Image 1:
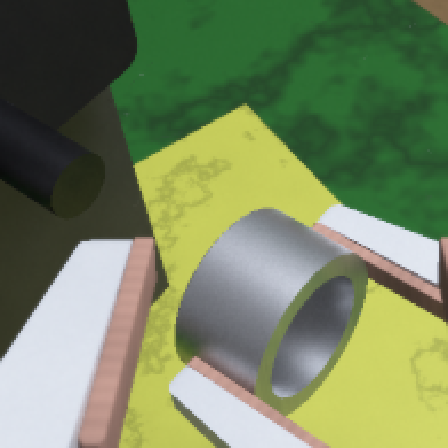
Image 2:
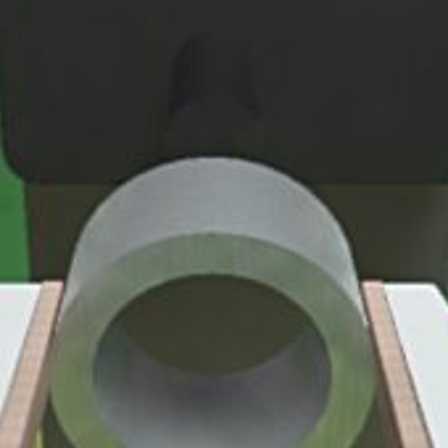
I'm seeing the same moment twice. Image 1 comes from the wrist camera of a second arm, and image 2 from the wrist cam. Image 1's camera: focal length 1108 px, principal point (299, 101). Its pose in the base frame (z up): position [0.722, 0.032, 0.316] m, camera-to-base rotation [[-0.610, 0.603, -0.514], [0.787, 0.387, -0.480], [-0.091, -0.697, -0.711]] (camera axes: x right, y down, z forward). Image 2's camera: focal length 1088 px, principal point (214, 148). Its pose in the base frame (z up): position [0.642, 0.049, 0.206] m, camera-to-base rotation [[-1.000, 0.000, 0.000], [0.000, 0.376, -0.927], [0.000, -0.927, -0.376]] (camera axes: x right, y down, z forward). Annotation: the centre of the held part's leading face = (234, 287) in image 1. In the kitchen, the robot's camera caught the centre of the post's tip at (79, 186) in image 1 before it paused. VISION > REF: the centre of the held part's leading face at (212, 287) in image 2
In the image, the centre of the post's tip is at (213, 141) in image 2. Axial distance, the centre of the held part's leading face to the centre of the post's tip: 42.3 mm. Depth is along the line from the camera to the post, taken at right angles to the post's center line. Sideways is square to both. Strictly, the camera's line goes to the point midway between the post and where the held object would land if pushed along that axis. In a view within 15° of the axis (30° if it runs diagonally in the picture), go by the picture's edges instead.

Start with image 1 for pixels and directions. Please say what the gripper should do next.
It's lined up and straight, so push it straight on.
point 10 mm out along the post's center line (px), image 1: (112, 207)
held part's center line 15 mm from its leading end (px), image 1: (295, 325)
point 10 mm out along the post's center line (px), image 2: (213, 166)
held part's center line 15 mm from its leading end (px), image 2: (212, 356)
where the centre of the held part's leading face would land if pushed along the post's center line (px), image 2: (213, 152)
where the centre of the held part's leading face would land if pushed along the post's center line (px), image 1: (80, 192)
